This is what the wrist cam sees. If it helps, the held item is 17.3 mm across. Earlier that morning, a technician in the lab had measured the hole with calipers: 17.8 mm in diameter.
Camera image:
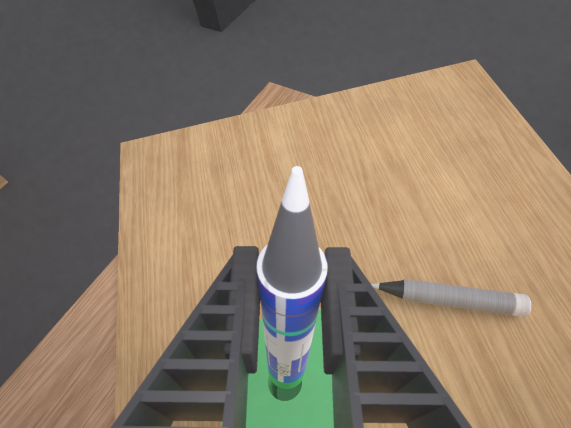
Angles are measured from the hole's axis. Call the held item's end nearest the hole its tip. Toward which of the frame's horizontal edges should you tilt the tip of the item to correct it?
Toward the top edge
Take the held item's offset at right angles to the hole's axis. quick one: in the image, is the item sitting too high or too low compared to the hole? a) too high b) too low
a
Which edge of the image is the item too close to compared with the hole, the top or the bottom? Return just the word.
top
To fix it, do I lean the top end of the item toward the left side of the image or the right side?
Left side
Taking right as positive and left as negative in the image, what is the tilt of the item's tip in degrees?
-6°
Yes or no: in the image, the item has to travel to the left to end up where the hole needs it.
Yes
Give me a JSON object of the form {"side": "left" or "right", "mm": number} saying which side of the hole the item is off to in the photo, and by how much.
{"side": "right", "mm": 2.8}
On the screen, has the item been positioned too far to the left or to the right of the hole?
It has been positioned too far to the right.
